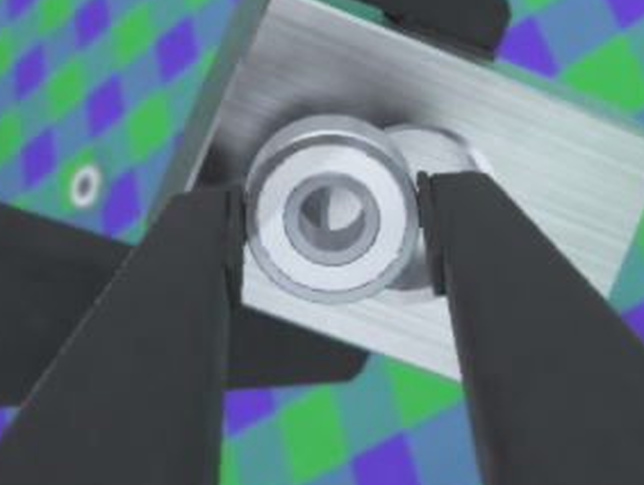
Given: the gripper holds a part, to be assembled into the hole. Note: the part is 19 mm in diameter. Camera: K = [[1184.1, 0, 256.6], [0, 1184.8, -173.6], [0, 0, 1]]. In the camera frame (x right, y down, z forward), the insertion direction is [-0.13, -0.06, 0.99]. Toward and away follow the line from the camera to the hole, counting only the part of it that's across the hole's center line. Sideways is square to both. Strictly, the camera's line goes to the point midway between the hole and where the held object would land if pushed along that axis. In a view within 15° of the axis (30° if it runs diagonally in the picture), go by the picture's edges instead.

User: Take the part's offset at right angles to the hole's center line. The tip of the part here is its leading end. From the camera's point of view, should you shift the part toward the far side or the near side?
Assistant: The far side
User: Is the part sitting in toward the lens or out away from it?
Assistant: in
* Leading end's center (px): (330, 198)
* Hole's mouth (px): (412, 214)
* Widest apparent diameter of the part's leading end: 171 px
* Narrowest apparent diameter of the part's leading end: 165 px
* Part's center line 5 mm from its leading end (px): (331, 215)
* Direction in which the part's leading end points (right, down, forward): [0.05, -0.06, 1.00]
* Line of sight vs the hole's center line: 25.8 degrees
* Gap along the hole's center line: 4.0 mm
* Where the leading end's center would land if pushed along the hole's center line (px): (324, 185)
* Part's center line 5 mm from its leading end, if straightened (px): (339, 215)
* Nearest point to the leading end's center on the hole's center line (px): (421, 228)
